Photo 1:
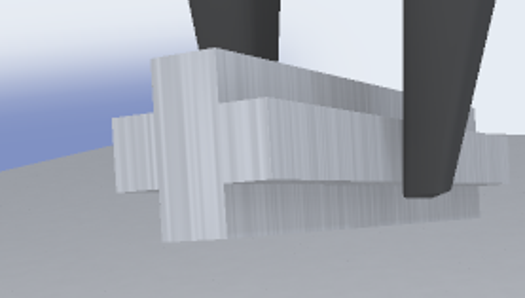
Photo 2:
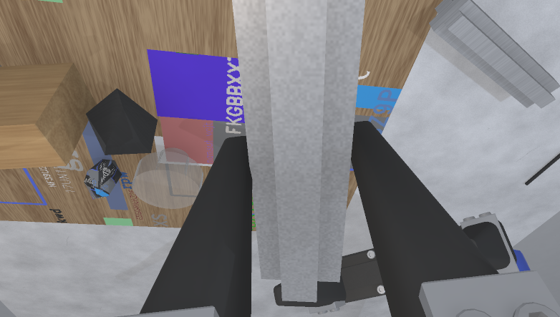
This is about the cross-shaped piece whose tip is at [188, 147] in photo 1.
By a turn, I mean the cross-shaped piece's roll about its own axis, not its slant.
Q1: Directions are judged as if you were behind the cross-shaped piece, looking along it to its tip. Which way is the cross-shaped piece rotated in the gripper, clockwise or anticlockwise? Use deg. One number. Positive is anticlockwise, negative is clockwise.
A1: -6

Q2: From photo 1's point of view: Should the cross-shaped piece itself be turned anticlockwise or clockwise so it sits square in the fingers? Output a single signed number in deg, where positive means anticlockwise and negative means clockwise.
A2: -6
